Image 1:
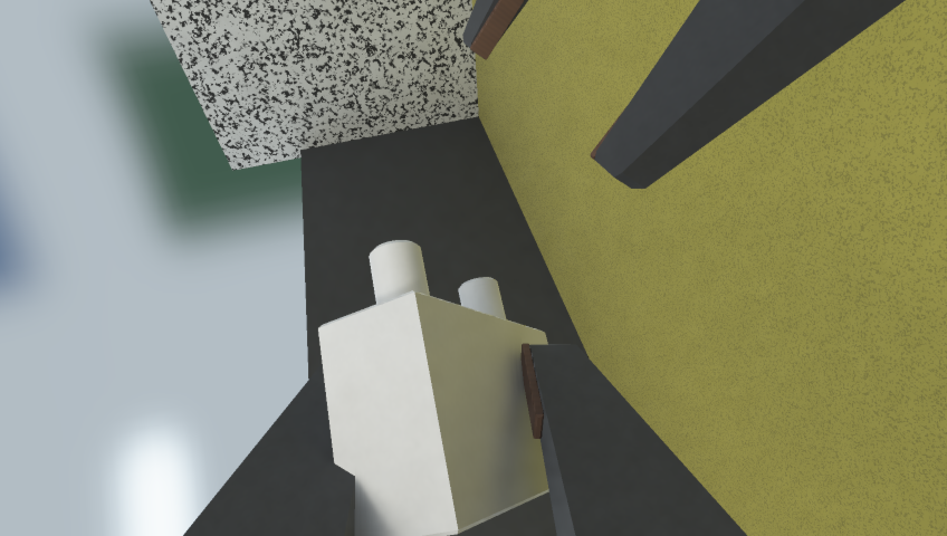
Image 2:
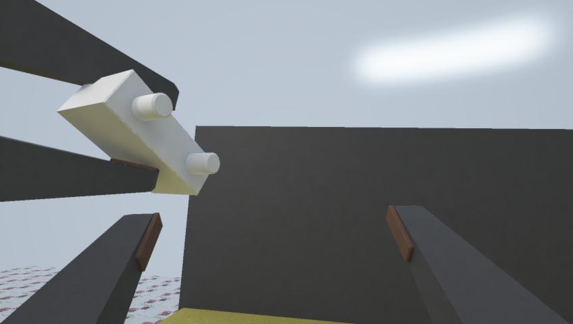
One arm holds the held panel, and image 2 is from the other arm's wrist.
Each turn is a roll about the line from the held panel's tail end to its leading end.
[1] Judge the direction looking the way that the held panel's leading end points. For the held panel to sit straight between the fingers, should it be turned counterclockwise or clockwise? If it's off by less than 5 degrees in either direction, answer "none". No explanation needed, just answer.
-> clockwise

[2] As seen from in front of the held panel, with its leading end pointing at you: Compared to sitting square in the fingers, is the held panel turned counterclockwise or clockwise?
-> clockwise

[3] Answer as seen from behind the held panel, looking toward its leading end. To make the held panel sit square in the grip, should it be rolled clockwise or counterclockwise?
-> clockwise

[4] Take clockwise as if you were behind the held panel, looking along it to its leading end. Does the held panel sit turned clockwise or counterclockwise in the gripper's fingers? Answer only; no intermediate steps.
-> counterclockwise
